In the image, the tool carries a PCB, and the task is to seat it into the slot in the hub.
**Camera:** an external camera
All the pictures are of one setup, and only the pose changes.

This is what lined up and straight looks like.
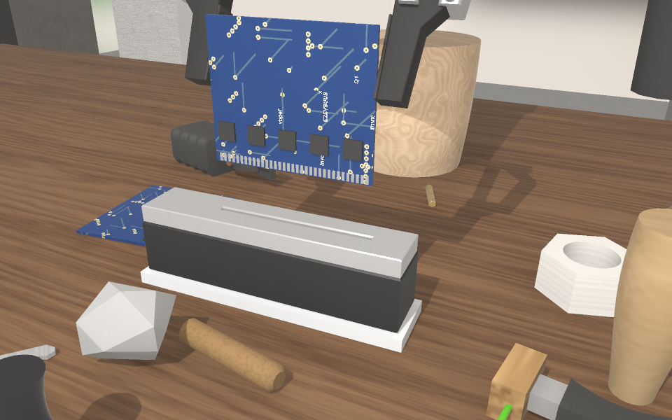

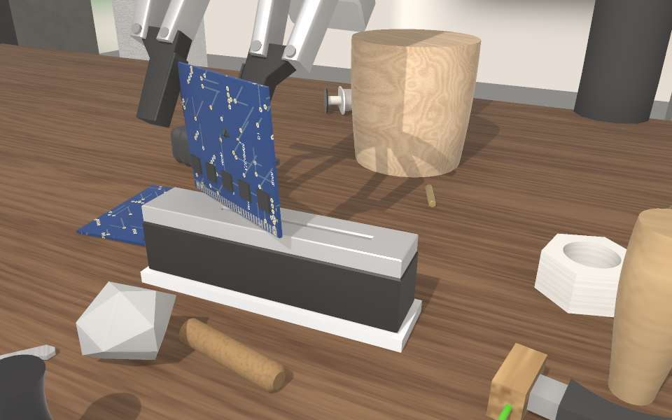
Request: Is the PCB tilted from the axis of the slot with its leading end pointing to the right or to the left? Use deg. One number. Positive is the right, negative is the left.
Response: 3
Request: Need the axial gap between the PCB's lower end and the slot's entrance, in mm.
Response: 2.0

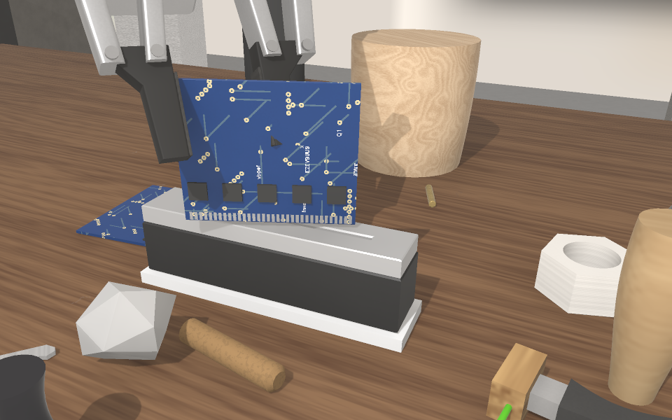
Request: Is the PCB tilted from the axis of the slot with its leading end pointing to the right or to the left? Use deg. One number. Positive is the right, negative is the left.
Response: 0
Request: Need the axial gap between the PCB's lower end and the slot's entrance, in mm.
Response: 2.4

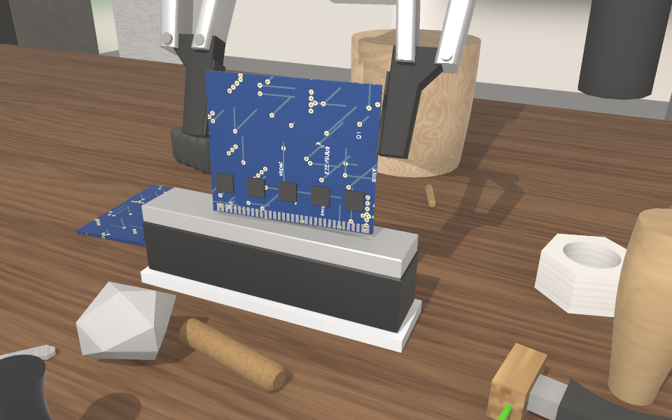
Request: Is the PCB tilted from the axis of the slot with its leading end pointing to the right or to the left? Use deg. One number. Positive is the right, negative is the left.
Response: -1
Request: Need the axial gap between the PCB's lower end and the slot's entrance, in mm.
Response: 2.2

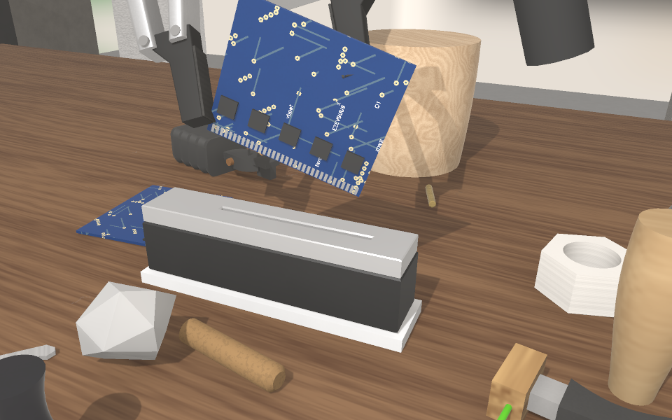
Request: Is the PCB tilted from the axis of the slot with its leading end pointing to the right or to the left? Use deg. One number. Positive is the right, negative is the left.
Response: -18
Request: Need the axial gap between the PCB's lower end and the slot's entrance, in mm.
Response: 23.7

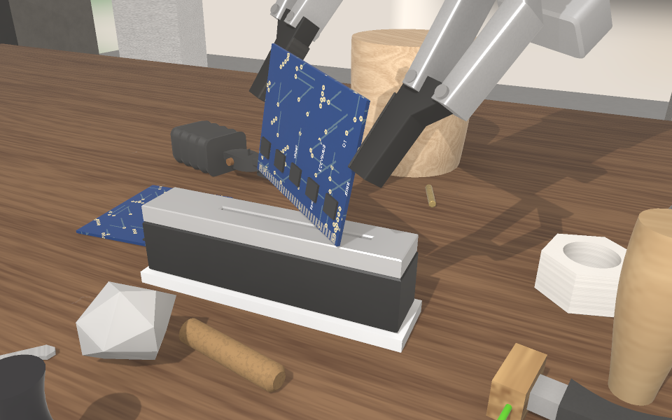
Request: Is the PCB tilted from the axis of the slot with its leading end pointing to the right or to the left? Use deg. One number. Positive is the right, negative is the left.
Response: -9
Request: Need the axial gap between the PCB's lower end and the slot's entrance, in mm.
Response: 5.5

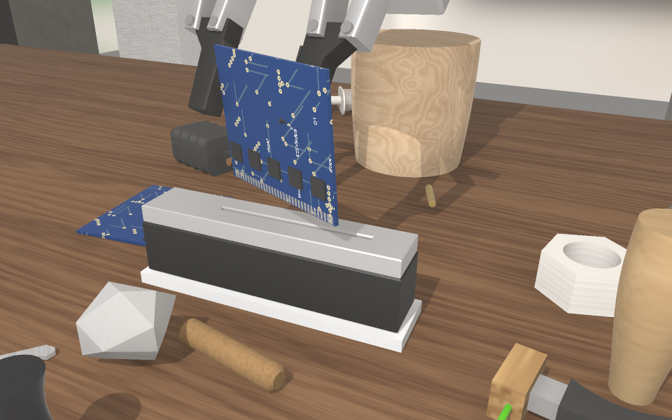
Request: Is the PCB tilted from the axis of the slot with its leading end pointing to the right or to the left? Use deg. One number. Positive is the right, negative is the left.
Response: 4
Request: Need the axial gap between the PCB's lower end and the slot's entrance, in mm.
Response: 10.2

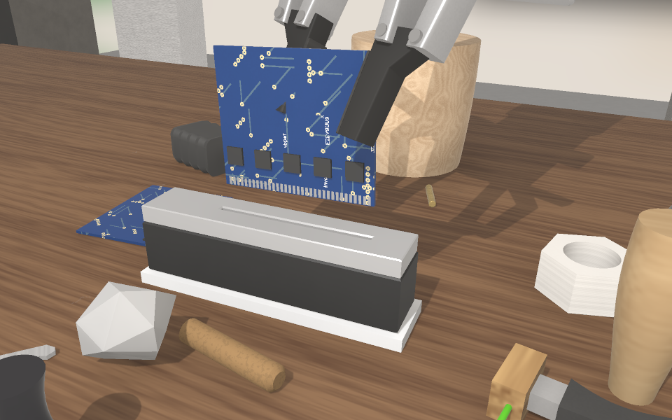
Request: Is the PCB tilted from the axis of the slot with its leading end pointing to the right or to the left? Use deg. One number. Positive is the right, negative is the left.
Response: 2
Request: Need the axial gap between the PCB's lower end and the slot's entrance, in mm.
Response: 12.0
